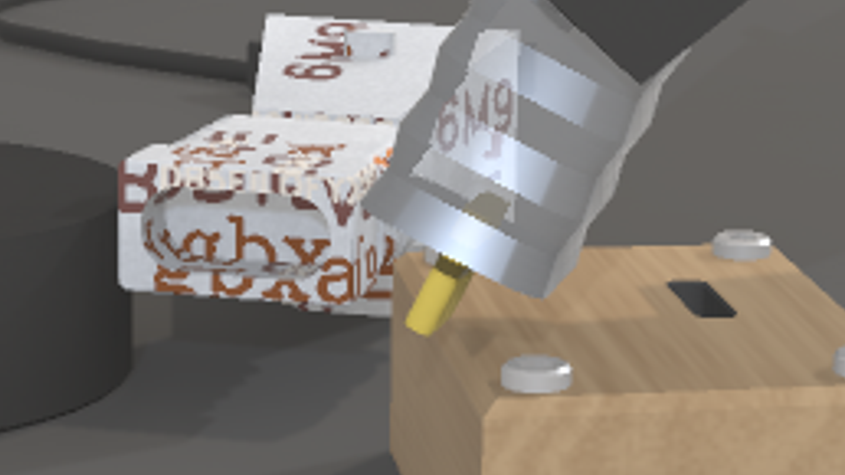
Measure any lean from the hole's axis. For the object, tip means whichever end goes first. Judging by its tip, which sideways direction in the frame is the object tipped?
Left

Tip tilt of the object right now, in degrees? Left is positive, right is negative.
+25.6°

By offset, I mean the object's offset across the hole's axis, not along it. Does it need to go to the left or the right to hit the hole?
right

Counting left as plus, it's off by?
25.3 mm

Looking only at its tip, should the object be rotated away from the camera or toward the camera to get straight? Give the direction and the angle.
Away from the camera, 2.7°

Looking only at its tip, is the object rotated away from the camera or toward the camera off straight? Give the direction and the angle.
Toward the camera, 2.7°

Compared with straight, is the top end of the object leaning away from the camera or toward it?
Away

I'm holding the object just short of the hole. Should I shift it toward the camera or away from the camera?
I should shift it away from the camera.

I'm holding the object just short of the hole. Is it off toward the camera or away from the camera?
It's off toward the camera.

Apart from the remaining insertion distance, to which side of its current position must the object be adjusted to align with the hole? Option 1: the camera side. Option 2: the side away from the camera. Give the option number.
2
